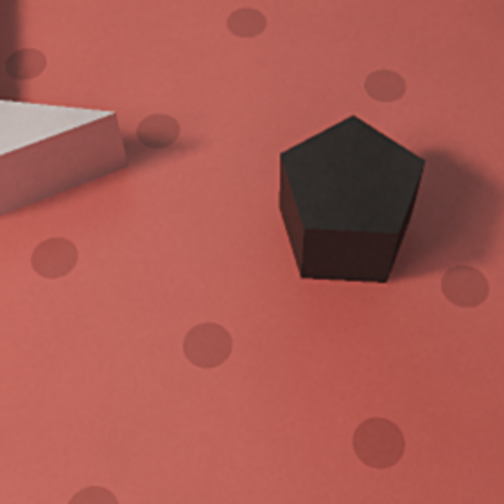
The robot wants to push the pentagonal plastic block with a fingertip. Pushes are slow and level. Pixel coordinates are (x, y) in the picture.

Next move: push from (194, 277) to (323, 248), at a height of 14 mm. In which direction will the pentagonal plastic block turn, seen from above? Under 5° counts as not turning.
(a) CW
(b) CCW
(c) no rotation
b
